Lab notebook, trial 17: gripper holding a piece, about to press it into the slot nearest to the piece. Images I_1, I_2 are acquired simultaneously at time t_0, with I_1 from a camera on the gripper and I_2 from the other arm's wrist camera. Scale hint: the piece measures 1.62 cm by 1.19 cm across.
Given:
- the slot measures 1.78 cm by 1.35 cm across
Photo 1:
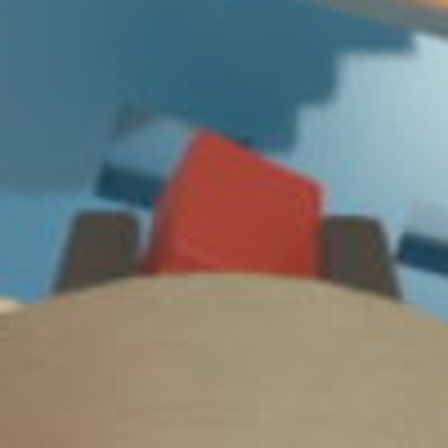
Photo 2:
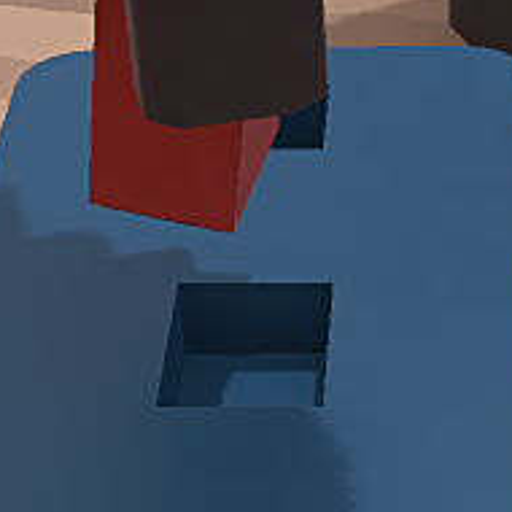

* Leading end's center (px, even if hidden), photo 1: (238, 191)
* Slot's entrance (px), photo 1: (172, 168)
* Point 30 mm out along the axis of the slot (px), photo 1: (156, 292)
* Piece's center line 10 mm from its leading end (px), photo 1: (231, 243)
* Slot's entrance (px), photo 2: (247, 342)
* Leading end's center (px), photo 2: (185, 170)
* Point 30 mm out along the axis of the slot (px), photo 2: (220, 9)
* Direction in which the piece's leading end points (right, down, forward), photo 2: [-0.12, 0.72, 0.69]
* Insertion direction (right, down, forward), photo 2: [0.03, 0.75, 0.66]
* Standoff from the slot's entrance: 12.0 mm
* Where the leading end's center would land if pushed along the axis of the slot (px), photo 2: (197, 292)
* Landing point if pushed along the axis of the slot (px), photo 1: (238, 150)
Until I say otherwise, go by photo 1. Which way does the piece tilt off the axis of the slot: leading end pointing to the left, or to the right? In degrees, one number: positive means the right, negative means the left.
3.8
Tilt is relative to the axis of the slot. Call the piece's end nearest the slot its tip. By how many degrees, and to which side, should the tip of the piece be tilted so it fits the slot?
3.8° to the left
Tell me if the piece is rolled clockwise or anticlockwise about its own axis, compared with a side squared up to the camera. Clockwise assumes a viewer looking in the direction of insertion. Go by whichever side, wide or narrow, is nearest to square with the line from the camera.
Clockwise
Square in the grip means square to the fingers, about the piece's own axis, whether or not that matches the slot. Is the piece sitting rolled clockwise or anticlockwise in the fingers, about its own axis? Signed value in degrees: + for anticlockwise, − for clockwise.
-23.8
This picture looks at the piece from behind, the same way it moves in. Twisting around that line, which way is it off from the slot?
Clockwise.
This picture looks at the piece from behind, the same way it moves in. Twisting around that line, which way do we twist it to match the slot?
Counterclockwise.
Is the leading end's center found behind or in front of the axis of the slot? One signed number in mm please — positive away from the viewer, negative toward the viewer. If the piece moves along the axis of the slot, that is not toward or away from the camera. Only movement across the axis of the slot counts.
-3.1
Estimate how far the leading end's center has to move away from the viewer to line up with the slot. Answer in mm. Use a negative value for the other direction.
3.1
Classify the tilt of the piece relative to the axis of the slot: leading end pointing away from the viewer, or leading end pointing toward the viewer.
Toward
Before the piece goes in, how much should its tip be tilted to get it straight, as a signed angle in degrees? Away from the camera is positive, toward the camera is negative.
+7.9°
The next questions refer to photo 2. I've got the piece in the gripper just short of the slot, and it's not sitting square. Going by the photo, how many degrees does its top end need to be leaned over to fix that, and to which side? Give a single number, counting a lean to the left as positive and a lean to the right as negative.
8.2°
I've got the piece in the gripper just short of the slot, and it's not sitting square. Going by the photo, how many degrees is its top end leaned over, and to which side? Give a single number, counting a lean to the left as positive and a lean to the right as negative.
-8.2°
